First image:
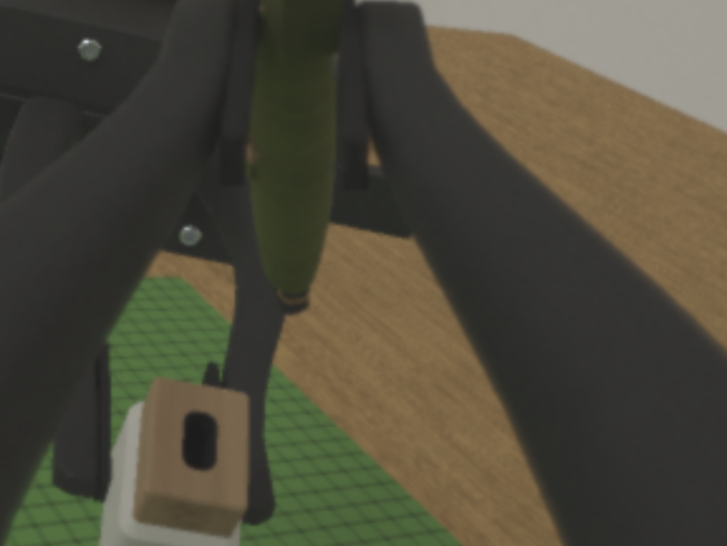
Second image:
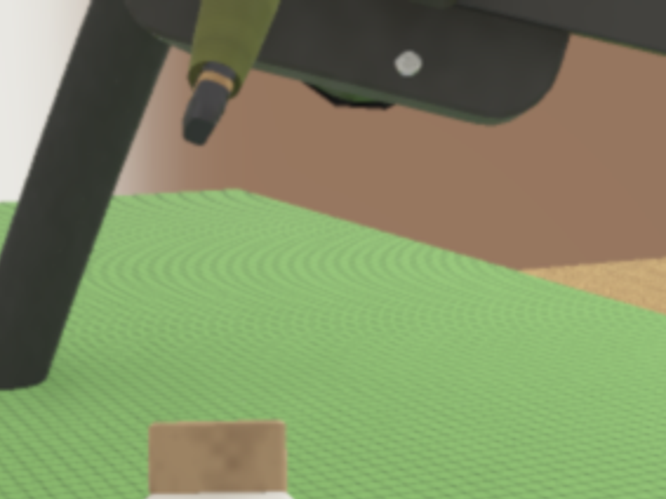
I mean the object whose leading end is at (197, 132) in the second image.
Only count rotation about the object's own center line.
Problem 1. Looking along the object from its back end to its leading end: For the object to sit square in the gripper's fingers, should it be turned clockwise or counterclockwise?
Clockwise
